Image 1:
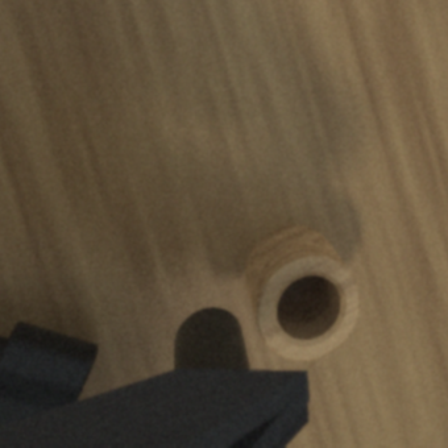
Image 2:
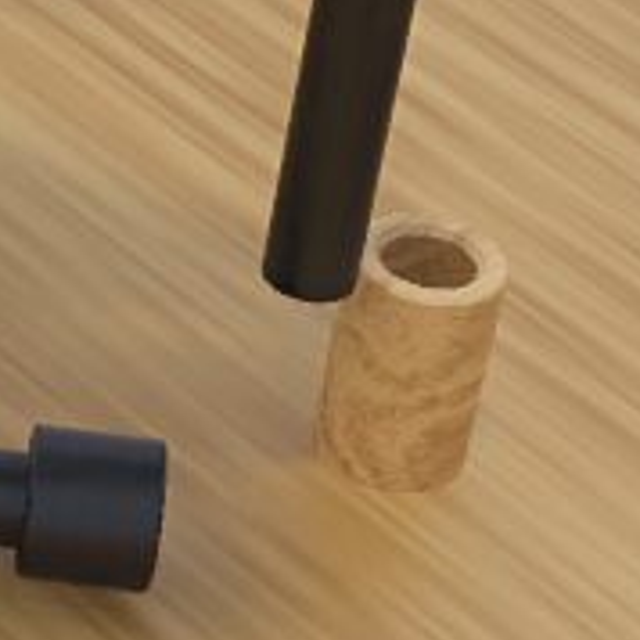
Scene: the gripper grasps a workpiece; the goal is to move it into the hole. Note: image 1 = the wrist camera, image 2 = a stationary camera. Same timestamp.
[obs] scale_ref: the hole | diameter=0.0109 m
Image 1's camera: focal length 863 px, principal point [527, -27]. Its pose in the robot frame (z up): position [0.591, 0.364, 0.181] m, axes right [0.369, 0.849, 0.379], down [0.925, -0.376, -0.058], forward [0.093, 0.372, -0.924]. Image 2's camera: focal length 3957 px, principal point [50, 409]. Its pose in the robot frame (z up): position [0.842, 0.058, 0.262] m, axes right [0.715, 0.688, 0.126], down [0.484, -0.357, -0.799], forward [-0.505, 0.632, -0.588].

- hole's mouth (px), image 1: [309, 309]
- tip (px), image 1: [208, 340]
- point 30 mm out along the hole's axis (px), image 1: [341, 373]
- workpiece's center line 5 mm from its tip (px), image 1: [209, 350]
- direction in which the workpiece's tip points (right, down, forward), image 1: [-0.38, 0.06, 0.92]
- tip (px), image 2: [309, 275]
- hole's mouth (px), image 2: [430, 256]
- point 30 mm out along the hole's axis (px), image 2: [482, 21]
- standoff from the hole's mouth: 2 mm
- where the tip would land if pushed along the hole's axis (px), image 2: [306, 287]
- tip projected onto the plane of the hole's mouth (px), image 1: [208, 336]

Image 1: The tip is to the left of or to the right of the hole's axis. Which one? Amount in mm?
left, 16 mm

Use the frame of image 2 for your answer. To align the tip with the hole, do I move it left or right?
right

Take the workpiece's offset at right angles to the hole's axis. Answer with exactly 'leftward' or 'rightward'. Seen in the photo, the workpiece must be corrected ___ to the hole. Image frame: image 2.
rightward
